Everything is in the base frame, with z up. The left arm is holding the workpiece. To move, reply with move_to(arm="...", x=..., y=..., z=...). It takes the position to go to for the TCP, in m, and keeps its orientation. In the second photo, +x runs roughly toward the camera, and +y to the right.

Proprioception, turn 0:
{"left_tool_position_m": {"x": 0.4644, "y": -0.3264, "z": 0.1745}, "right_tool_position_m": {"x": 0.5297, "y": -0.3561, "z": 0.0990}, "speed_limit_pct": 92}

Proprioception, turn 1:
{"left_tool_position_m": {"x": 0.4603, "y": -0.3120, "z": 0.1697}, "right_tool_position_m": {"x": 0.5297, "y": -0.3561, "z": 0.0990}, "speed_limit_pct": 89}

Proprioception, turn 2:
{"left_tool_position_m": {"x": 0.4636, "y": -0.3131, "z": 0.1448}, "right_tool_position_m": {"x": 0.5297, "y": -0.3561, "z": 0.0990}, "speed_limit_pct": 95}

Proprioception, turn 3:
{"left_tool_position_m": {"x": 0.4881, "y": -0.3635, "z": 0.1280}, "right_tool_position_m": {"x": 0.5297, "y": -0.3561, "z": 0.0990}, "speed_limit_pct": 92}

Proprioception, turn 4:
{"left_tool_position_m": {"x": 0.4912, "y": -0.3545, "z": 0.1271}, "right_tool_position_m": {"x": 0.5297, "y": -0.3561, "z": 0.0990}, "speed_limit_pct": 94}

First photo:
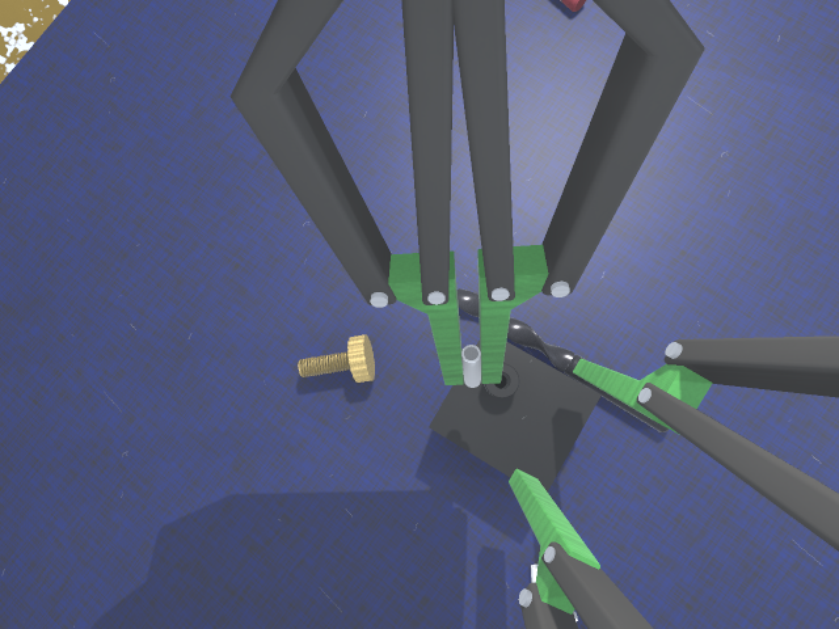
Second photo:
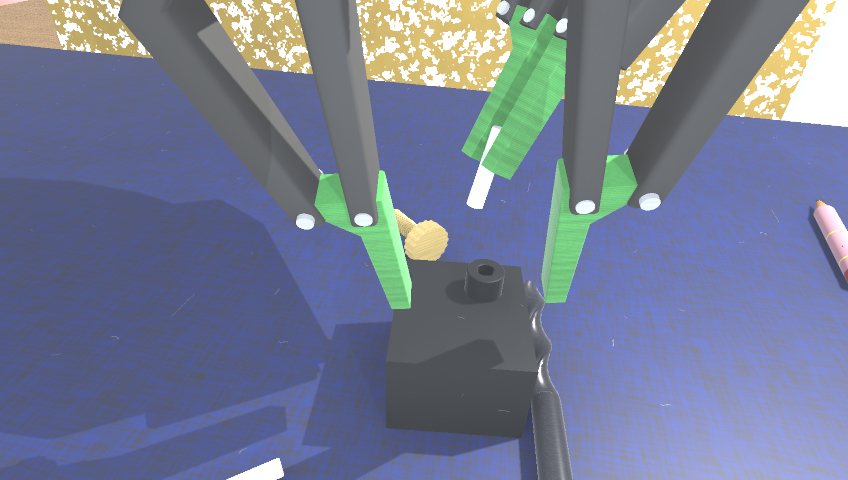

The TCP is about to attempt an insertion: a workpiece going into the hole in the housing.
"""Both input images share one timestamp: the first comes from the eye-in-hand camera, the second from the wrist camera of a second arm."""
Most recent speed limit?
94%
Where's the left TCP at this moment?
{"x": 0.4912, "y": -0.3545, "z": 0.1271}
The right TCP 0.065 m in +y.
move_to(arm="right", x=0.5297, y=-0.2911, z=0.0990)
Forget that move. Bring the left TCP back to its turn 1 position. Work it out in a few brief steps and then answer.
Now at {"x": 0.4912, "y": -0.3545, "z": 0.1271}
Move by {"x": -0.0309, "y": 0.0425, "z": 0.0426}
x: 0.4912 - 0.0309 = 0.4603
y: -0.3545 + 0.0425 = -0.3120
z: 0.1271 + 0.0426 = 0.1697
Final answer: move_to(arm="left", x=0.4603, y=-0.3120, z=0.1697)
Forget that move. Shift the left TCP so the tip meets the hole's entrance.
move_to(arm="left", x=0.5019, y=-0.3482, z=0.1047)
